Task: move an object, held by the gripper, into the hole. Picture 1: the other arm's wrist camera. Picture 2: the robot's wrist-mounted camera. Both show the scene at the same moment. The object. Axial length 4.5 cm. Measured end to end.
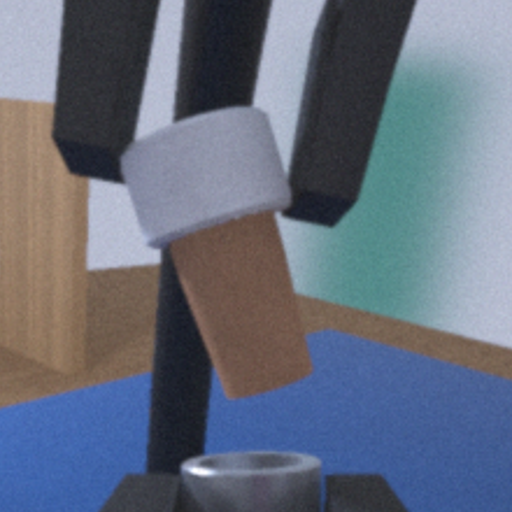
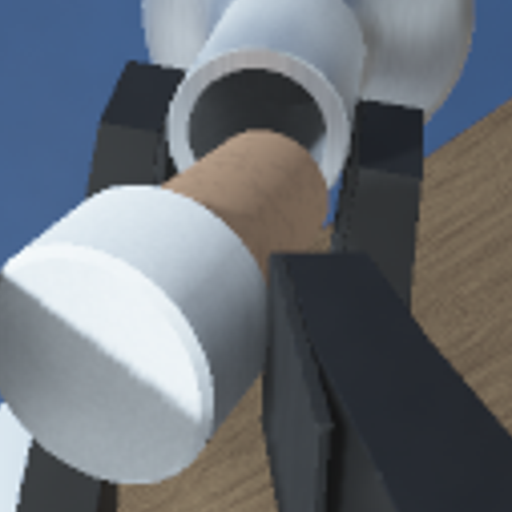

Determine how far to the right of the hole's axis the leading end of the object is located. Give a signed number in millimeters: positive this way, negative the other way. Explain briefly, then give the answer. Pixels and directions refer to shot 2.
Tip at [268, 190], hole at [256, 135]
Gap along the axis ≈ 14.1 mm
Pushed straight in, it lands at [280, 152]
Its miss has a component of 28.4 px to the right
Scale that way ≈ 7.33 px/mm
Offset = 28.4 / 7.33 = 3.9 mm
=> 3.9

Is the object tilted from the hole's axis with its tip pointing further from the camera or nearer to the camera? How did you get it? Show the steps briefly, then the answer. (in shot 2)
Tip at [268, 190]
30 mm back along its center line: [158, 301]
If it were straight, that would be at [235, 295]
The difference has a component of 38.1 px further from the camera
At about 8.44 px/mm, that's 38.1 / 8.44 = 4.5 mm
Its tail end leans asin(4.5 / 30) = 9° that way, so its tip points nearer to the camera
=> nearer

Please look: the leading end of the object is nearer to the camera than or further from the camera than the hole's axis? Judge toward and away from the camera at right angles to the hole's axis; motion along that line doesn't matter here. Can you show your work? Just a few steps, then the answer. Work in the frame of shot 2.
Shot 2: tip at [268, 190], hole at [256, 135]
Shot 1: tip at [269, 383], hole at [251, 461]
Let g be the gap along the axis, d the offset away from shot 2's camera, and s the offset to the right in shot 2
s ≈ 3.9 mm
In shot 2 it looks 5.9 mm out along the axis: 0.35 g + 0.94 d - 0.03 s = 5.9
In shot 1 it looks 13.7 mm out along the axis: 0.99 g - 0.15 d - 0.03 s = 13.7
Solving: g = 14.1 mm, d = 1.1 mm
=> further
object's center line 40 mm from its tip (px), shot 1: [200, 161]
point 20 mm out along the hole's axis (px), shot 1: [248, 350]
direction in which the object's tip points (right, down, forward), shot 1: [0.30, 0.94, 0.14]
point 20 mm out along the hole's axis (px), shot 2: [236, 188]
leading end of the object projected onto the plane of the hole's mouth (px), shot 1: [271, 462]

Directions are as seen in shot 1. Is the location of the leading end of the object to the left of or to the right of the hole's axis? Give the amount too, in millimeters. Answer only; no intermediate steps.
right, 3.6 mm
